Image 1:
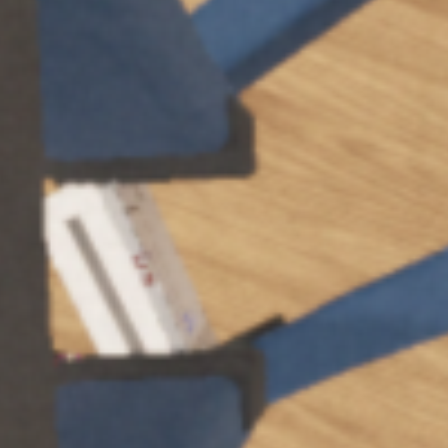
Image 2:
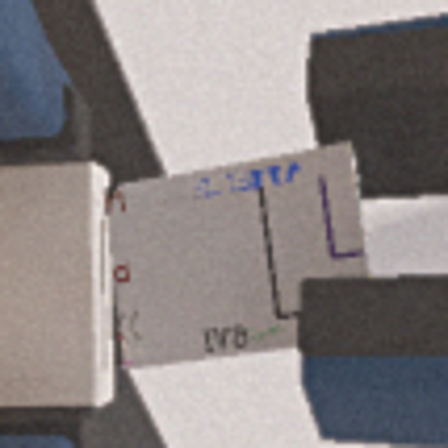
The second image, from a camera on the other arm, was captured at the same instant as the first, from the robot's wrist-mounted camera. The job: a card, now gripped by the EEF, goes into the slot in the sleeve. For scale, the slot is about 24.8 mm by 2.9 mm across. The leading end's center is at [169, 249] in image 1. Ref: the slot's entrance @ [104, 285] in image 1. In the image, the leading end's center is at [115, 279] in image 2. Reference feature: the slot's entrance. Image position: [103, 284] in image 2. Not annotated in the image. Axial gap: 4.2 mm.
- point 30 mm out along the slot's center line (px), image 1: [31, 301]

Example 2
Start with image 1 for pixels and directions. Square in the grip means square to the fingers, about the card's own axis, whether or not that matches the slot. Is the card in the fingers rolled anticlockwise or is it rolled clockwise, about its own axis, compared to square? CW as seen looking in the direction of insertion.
anticlockwise

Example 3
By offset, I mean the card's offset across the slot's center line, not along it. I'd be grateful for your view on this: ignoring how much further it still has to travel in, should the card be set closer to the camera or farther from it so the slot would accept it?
farther
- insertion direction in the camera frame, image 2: [-0.98, 0.03, 0.20]
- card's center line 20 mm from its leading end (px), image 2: [267, 255]

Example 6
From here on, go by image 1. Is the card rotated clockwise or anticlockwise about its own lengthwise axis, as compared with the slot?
clockwise

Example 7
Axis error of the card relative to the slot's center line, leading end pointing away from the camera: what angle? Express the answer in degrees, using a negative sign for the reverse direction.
9.7

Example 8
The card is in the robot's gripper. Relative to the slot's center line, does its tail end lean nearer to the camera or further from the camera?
nearer

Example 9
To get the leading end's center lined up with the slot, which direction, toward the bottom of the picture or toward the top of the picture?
down
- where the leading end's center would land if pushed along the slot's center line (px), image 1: [177, 248]
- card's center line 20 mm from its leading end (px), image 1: [154, 262]

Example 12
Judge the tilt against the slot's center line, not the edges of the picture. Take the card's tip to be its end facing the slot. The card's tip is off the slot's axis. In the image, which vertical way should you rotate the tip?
Down

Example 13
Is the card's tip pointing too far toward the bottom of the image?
No
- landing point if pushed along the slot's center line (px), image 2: [83, 280]
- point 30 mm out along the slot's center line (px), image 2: [319, 278]

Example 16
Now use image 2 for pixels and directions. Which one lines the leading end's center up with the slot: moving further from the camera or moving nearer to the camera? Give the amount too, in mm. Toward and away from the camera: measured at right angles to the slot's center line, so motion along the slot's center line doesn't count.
13.5 mm further

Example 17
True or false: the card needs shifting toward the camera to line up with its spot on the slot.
False

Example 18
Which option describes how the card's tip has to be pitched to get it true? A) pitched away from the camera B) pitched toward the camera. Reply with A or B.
B
